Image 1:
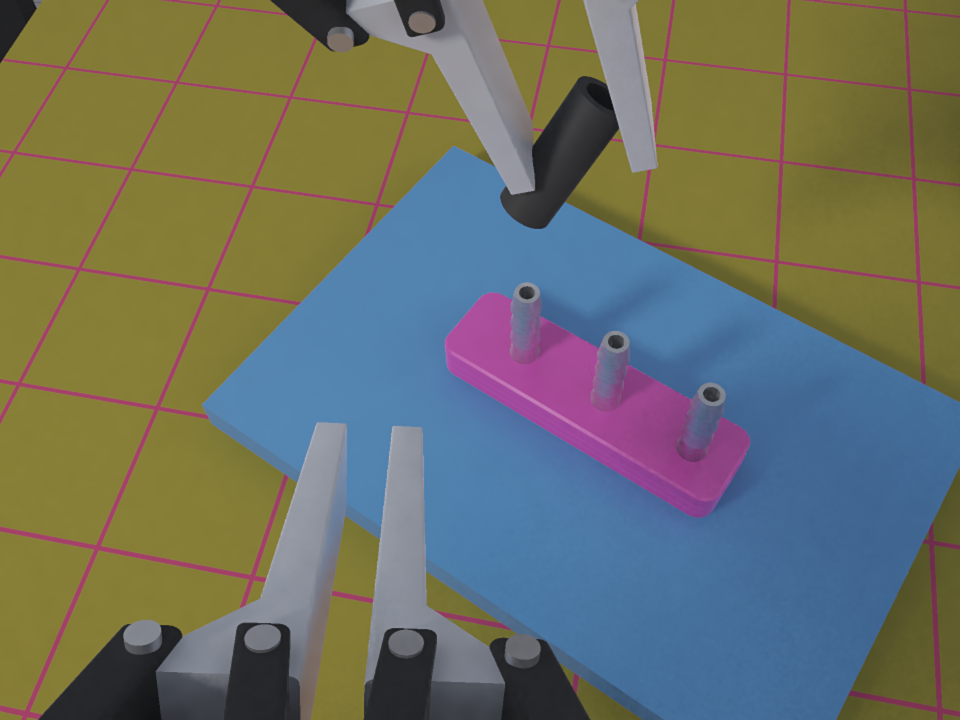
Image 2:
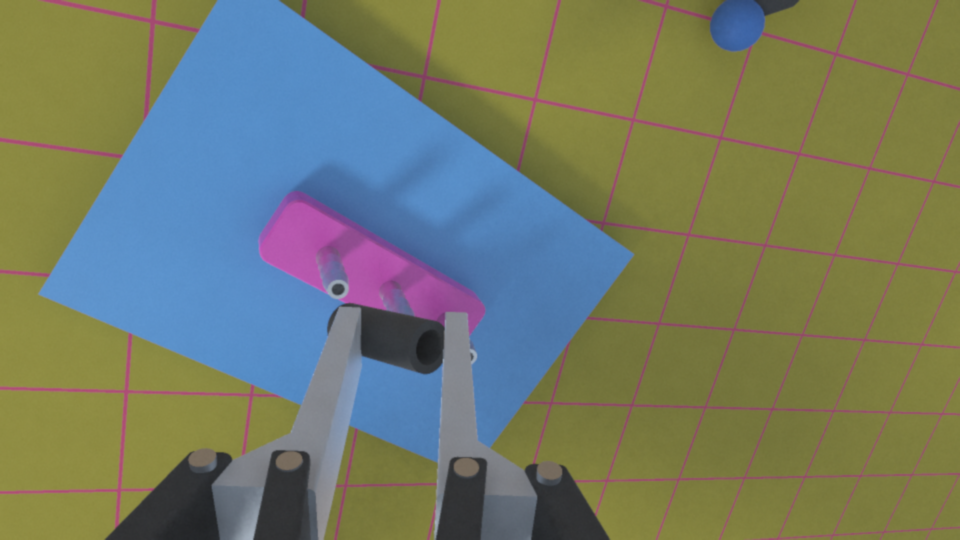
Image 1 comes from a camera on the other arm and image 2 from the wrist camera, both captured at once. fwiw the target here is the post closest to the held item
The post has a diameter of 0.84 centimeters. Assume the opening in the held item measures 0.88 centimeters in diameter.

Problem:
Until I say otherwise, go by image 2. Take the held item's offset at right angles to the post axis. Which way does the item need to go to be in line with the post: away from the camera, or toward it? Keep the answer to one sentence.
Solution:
It needs to go away from the camera.
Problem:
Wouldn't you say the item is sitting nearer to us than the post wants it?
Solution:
Yes
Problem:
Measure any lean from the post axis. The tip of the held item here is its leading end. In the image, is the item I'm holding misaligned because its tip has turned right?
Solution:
No
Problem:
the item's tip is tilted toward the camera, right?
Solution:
no
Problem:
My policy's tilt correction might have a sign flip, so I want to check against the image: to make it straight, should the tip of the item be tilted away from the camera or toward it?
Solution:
The tip should be tilted toward the camera.
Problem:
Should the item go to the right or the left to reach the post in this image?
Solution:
The right
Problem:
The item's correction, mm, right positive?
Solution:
0.9 mm
